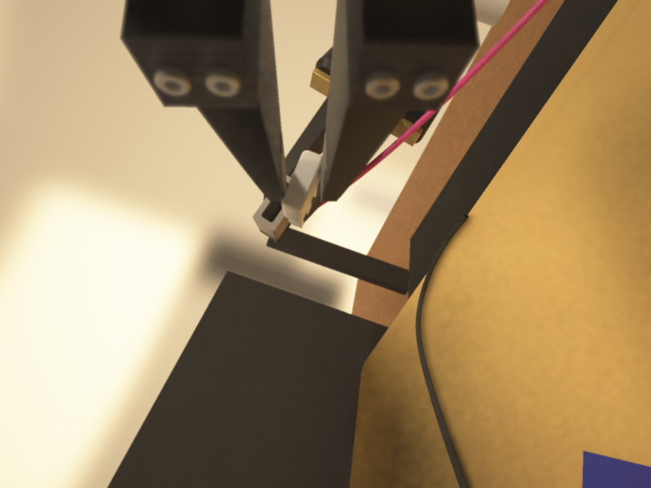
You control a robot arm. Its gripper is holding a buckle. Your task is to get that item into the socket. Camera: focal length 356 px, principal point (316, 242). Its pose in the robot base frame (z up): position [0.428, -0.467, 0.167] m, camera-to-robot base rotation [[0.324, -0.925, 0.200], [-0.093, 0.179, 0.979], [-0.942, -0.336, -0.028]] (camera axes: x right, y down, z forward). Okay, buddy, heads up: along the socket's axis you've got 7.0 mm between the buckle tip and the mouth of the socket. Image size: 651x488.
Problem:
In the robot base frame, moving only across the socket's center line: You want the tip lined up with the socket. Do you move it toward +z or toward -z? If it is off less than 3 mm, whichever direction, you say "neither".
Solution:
+z
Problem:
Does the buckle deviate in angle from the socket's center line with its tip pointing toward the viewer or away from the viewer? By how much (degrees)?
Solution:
0 degrees
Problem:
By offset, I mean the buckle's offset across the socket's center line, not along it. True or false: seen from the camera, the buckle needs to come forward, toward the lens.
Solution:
False
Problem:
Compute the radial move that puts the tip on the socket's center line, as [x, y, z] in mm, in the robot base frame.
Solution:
[1.1, 1.2, 15.7]
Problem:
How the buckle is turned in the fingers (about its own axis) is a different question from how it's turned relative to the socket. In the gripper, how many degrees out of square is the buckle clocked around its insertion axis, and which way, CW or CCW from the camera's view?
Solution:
22° CW
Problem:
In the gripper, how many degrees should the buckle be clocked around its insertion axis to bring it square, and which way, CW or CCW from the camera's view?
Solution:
22° CCW
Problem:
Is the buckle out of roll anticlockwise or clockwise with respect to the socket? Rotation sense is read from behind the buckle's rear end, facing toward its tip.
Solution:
anticlockwise
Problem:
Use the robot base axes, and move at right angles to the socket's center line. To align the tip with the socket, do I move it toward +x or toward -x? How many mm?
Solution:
1.1 mm +x
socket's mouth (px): (278, 201)
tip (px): (303, 208)
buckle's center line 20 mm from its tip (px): (303, 196)
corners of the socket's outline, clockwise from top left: (284, 180), (296, 187), (272, 223), (260, 215)
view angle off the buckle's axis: 17 degrees
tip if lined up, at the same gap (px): (277, 197)
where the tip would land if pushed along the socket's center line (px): (303, 212)
